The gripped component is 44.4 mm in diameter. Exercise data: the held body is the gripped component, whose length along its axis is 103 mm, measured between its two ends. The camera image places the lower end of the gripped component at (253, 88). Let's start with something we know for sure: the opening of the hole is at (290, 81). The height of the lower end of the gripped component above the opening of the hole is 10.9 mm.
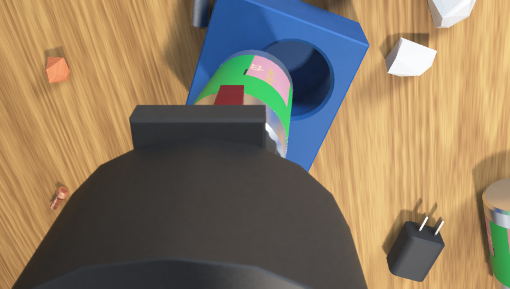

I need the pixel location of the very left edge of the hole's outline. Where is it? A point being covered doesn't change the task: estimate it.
(251, 73)
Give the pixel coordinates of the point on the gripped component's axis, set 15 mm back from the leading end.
(250, 97)
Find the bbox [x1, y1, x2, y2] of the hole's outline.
[251, 42, 331, 117]
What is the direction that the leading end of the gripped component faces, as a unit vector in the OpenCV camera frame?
[0.11, -0.42, 0.90]
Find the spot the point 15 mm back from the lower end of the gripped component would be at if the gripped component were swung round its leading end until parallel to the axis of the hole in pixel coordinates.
(250, 98)
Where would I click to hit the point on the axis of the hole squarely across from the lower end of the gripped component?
(289, 88)
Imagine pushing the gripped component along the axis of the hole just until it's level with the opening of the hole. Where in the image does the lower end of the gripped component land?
(255, 81)
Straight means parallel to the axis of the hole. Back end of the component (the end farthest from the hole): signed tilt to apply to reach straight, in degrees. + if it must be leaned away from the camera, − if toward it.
3°
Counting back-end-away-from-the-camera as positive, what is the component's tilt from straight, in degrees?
-3 degrees
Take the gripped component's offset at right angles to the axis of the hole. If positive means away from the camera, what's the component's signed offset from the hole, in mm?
+4.3 mm
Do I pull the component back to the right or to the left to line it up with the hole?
right
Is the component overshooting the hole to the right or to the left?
left
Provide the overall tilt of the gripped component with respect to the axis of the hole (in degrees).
3
